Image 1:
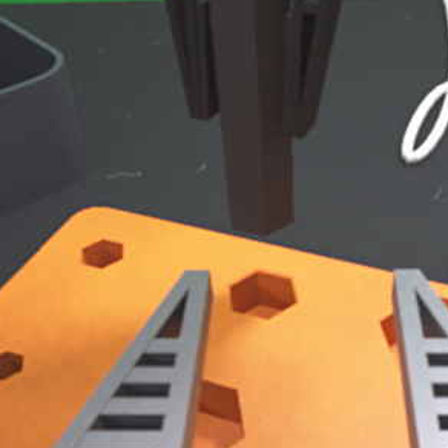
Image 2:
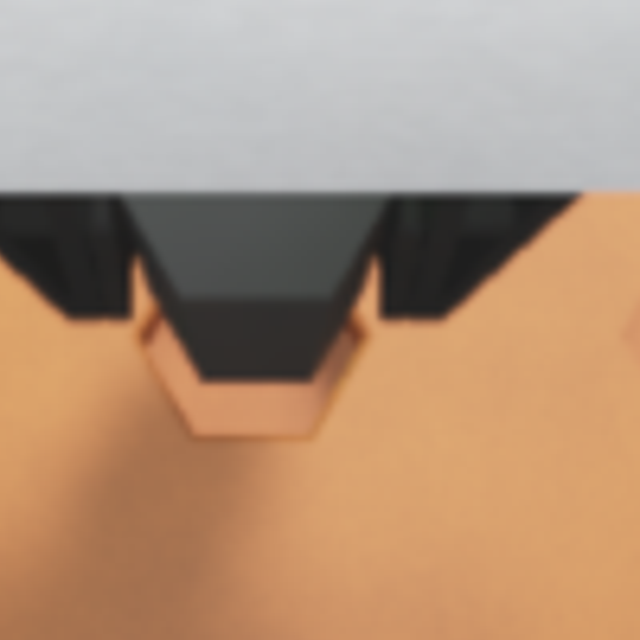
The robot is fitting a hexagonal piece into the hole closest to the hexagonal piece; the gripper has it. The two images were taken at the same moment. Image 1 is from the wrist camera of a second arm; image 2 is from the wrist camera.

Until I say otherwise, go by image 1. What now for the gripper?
It's lined up and straight, so guide it straight in.
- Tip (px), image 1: (260, 215)
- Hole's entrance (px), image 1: (262, 293)
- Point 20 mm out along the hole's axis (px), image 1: (259, 236)
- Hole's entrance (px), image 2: (252, 335)
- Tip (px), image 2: (256, 290)
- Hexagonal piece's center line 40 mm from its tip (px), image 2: (256, 216)
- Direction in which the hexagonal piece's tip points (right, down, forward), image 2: [0.00, 0.14, 0.99]
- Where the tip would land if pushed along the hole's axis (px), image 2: (256, 326)
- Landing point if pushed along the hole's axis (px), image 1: (264, 291)
